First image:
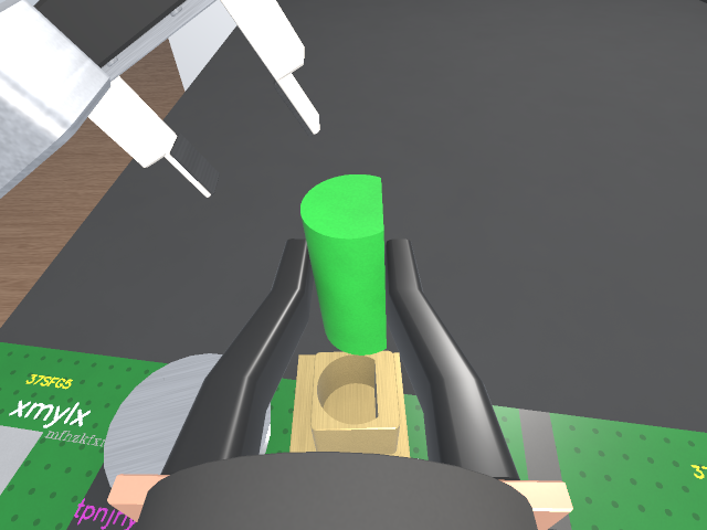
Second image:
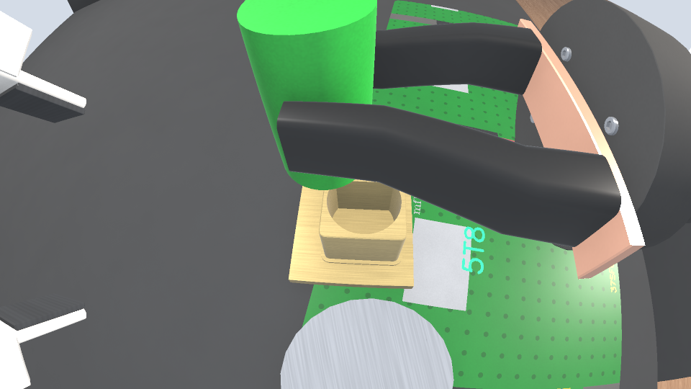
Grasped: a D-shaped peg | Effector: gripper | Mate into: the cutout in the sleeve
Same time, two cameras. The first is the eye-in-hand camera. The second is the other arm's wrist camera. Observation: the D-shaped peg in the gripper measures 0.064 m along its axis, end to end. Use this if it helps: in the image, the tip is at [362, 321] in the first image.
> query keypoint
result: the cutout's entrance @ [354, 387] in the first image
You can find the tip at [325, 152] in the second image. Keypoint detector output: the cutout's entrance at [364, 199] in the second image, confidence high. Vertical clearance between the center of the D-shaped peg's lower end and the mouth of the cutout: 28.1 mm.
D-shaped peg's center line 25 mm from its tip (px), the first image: [359, 283]
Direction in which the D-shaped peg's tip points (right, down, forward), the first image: [0.07, 0.70, 0.71]
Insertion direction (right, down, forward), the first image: [0.02, 0.70, 0.71]
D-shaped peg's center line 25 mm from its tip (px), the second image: [319, 107]
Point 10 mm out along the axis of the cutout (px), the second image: [364, 188]
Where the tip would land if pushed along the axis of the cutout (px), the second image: [330, 190]
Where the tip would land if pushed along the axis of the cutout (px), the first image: [363, 356]
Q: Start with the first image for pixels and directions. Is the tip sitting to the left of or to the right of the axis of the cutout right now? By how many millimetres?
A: Right, 4 mm
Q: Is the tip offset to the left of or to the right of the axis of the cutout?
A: Right
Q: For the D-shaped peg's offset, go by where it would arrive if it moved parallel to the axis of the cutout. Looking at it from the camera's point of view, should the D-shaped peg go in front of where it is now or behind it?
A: front
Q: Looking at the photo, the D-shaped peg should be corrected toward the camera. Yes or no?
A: Yes
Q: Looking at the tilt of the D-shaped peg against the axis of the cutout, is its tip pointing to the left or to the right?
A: Right
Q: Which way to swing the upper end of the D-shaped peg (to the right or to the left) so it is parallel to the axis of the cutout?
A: Right
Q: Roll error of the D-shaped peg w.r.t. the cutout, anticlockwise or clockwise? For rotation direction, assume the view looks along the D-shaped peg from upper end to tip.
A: Clockwise
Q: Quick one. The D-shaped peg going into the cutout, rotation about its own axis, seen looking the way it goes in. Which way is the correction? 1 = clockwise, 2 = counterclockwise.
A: 2
